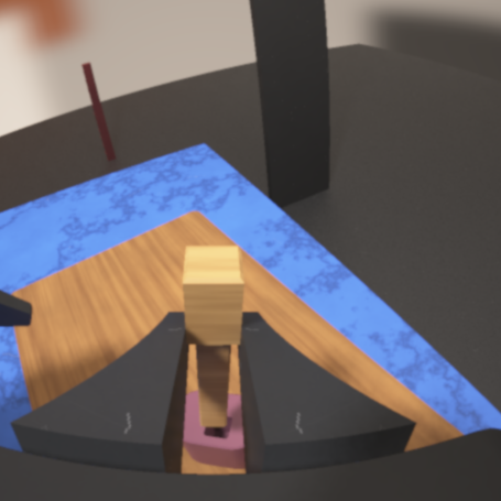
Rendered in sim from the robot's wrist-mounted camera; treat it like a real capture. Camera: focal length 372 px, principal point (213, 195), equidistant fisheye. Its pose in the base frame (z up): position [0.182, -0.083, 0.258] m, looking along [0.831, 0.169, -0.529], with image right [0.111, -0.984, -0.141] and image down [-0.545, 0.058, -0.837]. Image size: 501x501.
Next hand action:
Swing the held peg's tail end 9° left, pivoting on its tip. Turn it 13° clockwise, as seen from its tail end. Shift the held peg 6.2 mm farther from the camera. Then push it straight in.
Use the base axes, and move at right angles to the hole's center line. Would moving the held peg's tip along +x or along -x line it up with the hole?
+x
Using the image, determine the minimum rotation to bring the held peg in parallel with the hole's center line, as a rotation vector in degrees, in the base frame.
[-8, -4, 0]
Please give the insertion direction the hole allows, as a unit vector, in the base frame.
[0.00, 0.00, -1.00]
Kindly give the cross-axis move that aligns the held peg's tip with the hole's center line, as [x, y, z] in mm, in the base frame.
[5.8, 2.2, 0.0]
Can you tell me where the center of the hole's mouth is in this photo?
(218, 426)
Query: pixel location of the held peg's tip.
(213, 415)
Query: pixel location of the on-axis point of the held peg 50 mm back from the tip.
(213, 347)
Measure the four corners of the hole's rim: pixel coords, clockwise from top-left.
(208, 413), (233, 417), (228, 439), (202, 435)
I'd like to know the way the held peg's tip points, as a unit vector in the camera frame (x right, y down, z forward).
[0.00, 0.87, 0.49]
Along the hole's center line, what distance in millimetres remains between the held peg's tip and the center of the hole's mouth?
27.5 mm
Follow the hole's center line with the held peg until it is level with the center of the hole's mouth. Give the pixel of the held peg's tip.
(221, 436)
